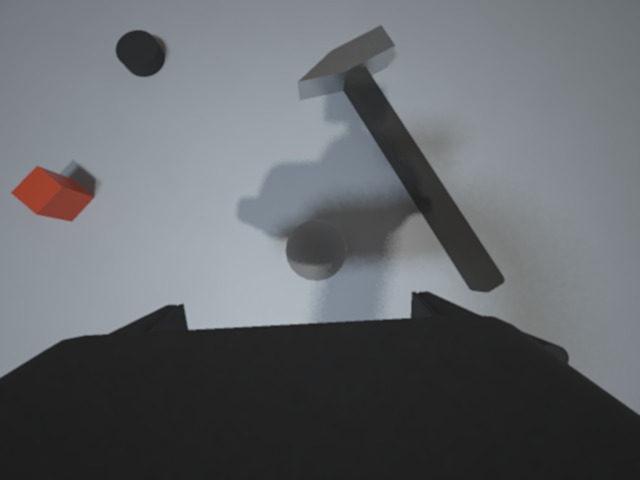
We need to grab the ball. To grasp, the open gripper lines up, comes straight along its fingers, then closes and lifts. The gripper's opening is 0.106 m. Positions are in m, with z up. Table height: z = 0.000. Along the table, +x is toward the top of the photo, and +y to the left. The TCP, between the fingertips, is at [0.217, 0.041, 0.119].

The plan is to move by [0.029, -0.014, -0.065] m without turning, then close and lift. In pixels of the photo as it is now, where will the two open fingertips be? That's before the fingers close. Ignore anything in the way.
[254, 261] and [396, 254]

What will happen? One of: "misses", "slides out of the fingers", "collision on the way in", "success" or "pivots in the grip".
misses

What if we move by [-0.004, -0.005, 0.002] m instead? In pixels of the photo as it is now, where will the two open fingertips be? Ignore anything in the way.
[195, 326] and [424, 314]

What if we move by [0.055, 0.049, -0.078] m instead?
[181, 229] and [312, 222]

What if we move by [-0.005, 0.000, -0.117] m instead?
[252, 300] and [365, 294]

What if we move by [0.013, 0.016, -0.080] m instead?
[220, 282] and [353, 276]
